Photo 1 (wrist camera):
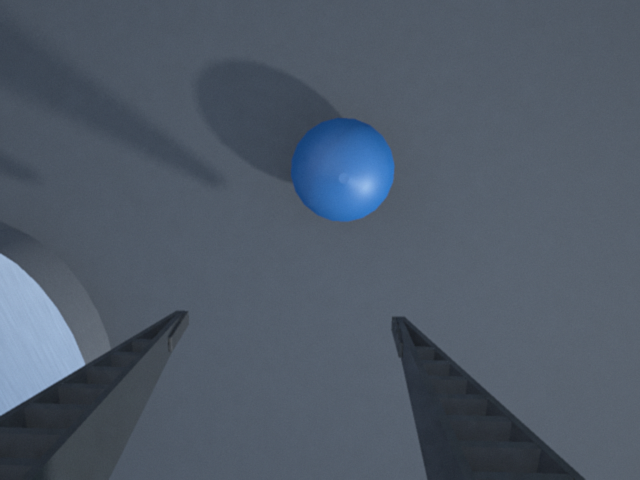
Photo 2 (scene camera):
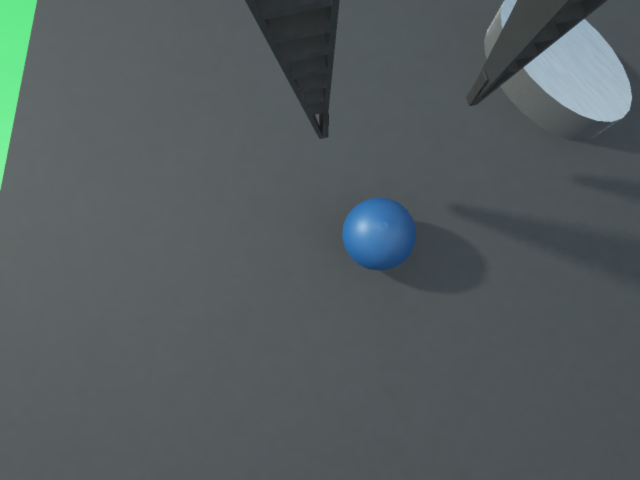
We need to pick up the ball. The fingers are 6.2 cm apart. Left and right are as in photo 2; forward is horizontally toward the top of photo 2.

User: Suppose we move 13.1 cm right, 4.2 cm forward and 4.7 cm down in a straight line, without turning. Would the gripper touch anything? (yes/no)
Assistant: yes
